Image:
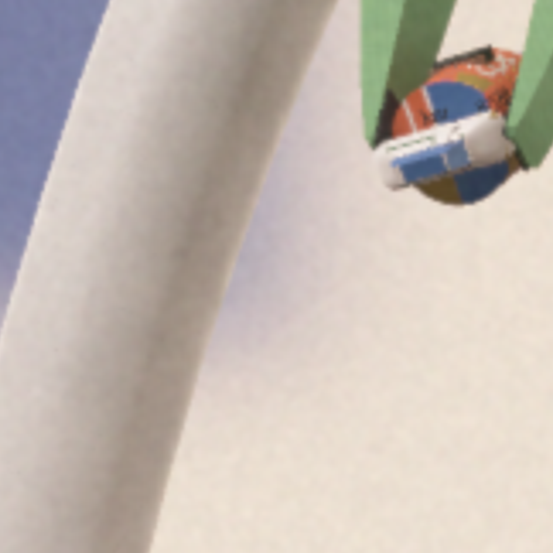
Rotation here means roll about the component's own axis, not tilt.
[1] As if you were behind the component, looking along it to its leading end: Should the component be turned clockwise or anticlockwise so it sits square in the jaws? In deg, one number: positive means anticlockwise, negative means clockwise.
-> 11
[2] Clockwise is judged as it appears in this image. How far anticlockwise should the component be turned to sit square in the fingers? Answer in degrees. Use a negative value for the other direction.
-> -11
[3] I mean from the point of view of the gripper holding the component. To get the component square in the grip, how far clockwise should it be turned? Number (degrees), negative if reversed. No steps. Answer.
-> -11
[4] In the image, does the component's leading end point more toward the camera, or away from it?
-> Toward
